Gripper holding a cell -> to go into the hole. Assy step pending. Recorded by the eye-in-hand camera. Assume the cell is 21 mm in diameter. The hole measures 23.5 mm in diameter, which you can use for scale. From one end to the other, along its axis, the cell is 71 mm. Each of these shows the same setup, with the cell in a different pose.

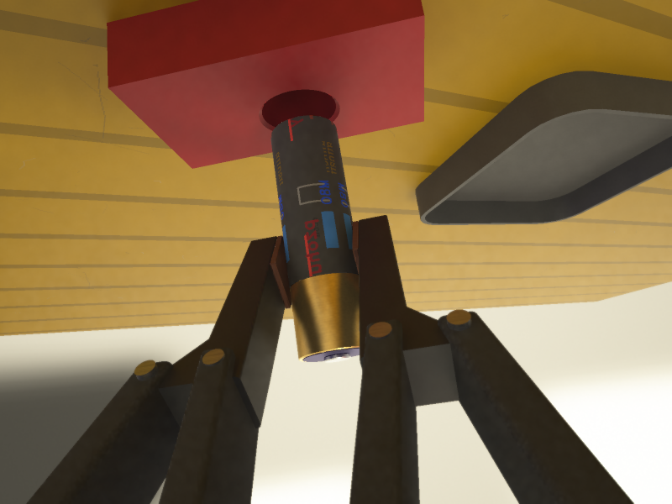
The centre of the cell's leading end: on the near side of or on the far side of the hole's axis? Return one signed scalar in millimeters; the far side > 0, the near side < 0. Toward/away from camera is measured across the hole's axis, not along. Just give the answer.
2.2

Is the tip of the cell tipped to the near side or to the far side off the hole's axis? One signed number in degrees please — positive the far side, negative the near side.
2

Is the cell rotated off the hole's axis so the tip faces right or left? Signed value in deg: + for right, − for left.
-1

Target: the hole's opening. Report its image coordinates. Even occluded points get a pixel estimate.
(299, 113)

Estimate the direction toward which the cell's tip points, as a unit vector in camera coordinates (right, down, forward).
[-0.15, -0.94, 0.31]

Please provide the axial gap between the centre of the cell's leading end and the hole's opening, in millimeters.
6.0

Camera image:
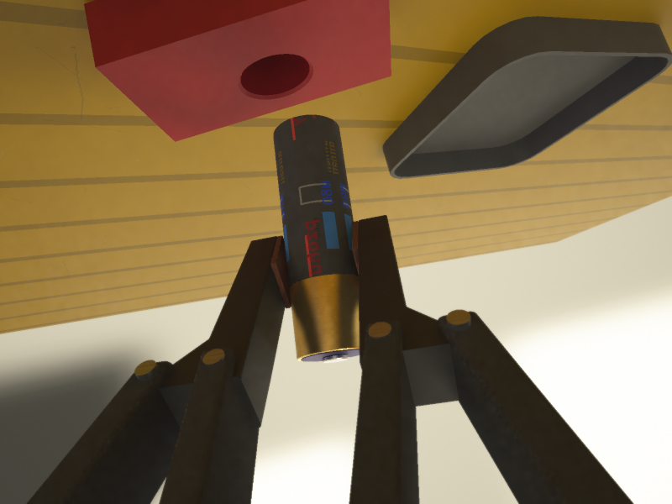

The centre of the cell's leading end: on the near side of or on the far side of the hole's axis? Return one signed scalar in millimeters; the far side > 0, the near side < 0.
-4.6

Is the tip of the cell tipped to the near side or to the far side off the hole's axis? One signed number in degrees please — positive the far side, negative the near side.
6

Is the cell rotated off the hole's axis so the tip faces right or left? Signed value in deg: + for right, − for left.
7

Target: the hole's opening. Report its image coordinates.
(276, 78)

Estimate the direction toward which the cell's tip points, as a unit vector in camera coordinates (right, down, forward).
[-0.13, -0.95, 0.30]

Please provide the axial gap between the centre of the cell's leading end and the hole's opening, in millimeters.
23.9

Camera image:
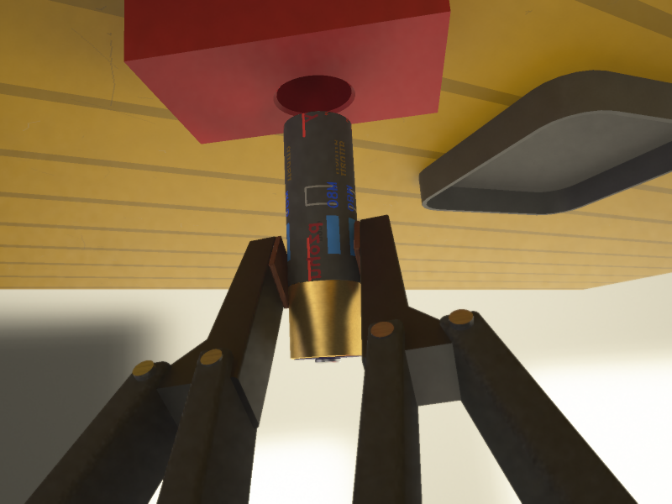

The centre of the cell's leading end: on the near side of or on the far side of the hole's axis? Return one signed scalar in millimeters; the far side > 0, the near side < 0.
0.1

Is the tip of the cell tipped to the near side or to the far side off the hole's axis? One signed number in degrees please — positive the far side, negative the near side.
0

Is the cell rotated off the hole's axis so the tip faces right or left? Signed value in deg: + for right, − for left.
2

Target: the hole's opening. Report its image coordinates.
(314, 98)

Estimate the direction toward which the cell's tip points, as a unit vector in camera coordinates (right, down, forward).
[-0.05, -0.98, 0.21]

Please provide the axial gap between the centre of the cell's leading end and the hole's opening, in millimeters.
9.7

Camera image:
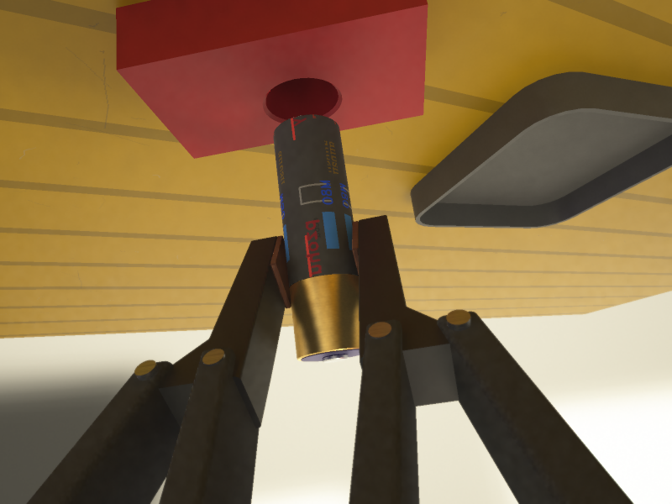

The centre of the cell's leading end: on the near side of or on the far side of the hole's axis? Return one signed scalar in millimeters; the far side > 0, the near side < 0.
0.0

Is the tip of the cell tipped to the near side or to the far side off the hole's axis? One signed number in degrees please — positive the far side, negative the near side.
0

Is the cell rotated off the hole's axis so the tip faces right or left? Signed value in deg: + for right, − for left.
0

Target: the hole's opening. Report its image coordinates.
(302, 103)

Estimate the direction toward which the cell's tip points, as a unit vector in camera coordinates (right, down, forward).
[-0.13, -0.95, 0.30]

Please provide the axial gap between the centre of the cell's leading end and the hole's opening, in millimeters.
10.8

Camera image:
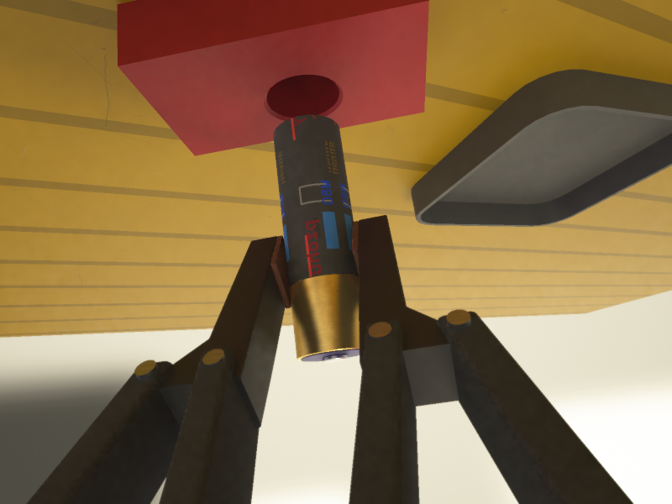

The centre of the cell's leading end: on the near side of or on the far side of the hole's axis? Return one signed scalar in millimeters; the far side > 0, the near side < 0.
0.3

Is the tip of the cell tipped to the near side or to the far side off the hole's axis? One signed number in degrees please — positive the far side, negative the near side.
0

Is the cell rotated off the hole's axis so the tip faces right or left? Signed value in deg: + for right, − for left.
0

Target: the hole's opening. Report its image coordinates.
(303, 100)

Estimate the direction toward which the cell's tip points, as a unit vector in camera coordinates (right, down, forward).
[-0.13, -0.95, 0.30]

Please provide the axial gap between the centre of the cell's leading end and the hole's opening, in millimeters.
11.7

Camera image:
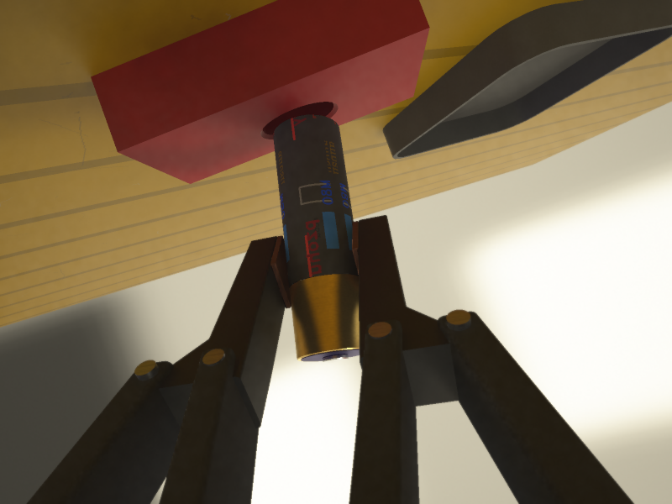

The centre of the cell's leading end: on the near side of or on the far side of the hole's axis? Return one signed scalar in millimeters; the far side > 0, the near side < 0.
1.7

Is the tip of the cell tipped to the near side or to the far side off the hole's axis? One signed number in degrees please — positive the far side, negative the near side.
16

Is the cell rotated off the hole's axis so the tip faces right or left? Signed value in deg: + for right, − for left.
12

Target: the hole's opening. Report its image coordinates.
(299, 121)

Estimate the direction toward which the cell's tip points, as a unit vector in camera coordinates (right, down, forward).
[-0.13, -0.95, 0.30]

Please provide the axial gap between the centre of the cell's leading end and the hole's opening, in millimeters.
3.6

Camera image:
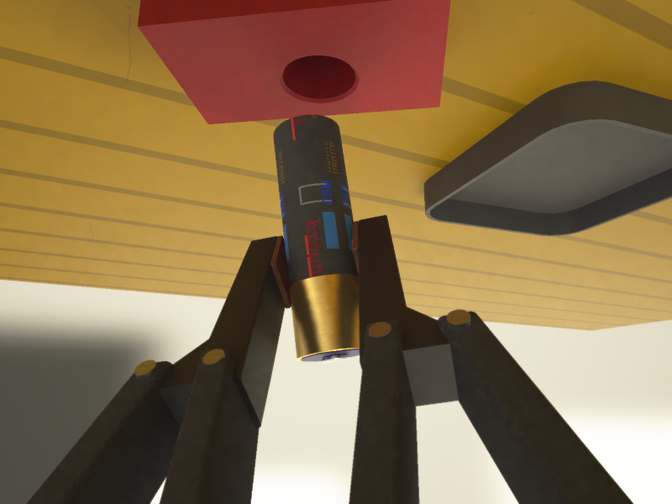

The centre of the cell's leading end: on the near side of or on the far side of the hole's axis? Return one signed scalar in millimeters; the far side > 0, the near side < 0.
1.5

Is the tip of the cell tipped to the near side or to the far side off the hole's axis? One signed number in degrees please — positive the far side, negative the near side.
2

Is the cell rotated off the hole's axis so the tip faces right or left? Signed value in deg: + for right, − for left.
-7

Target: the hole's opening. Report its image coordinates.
(319, 81)

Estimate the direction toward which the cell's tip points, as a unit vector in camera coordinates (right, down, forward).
[-0.13, -0.95, 0.30]

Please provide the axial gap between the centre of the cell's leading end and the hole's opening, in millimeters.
17.8
